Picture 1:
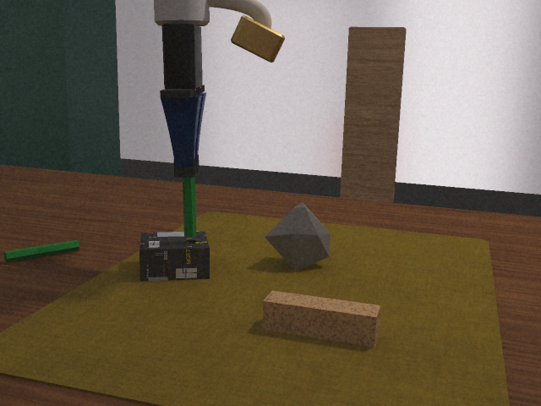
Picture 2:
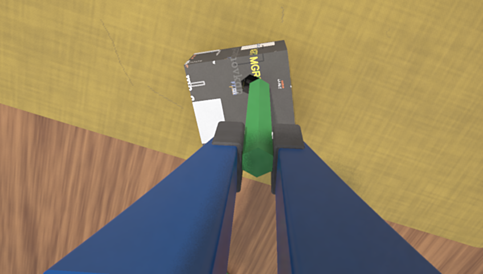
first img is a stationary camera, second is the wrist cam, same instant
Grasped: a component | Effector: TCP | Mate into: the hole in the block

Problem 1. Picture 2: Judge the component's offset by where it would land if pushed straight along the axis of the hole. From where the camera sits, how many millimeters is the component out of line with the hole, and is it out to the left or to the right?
4.0 mm, to the right
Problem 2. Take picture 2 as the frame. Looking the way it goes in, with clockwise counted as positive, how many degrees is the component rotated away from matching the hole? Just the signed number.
+10
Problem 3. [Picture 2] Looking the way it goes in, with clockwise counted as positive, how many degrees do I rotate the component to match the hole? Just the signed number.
-10
